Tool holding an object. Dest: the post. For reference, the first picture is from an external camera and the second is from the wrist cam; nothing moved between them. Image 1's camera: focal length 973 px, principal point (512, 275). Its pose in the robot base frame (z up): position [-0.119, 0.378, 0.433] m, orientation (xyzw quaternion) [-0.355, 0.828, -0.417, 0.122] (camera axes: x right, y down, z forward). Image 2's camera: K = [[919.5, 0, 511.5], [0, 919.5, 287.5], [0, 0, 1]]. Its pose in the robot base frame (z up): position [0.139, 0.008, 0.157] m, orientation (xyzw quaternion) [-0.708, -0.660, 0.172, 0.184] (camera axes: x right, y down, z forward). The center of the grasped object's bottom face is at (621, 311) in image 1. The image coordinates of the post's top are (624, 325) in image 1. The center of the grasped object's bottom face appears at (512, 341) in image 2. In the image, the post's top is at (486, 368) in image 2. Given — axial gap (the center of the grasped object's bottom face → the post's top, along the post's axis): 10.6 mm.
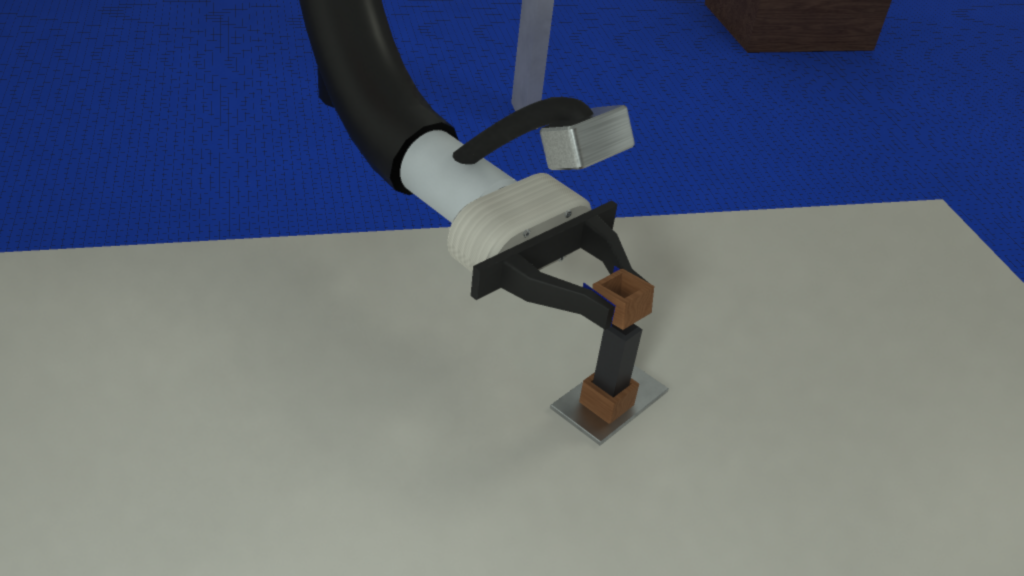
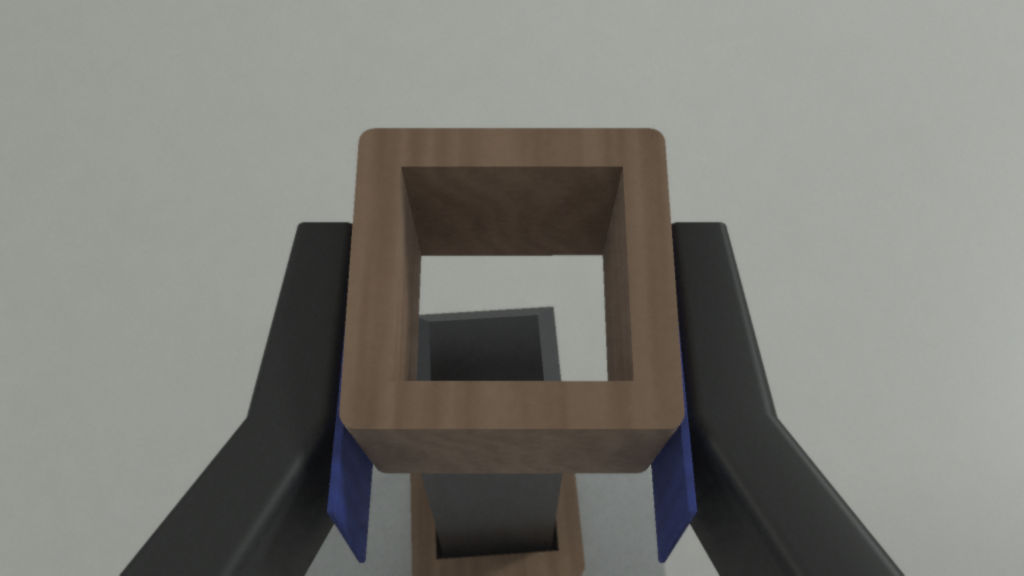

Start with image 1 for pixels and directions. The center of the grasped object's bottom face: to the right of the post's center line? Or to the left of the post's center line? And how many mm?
3 mm left
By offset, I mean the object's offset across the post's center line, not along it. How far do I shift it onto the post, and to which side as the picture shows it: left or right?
3 mm to the right
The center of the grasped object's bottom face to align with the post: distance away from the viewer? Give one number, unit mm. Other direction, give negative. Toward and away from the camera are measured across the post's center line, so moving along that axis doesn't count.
1
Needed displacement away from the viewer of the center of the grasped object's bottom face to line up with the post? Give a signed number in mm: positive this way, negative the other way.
1
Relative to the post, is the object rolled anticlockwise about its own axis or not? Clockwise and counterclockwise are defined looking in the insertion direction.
No
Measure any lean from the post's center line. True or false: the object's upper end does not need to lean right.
false
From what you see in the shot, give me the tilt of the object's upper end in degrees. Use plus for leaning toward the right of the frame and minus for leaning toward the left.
-6.2°
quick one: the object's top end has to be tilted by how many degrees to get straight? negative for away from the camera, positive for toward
+4.4°
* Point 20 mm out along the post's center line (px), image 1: (629, 299)
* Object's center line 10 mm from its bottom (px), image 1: (622, 297)
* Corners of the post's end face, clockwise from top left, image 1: (609, 324), (622, 316), (638, 326), (625, 335)
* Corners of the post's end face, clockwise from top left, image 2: (429, 321), (537, 314), (547, 417), (432, 424)
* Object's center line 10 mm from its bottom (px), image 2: (511, 304)
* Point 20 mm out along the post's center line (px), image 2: (481, 273)
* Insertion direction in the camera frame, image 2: [0.00, 0.49, 0.87]
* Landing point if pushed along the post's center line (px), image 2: (512, 385)
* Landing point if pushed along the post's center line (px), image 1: (618, 325)
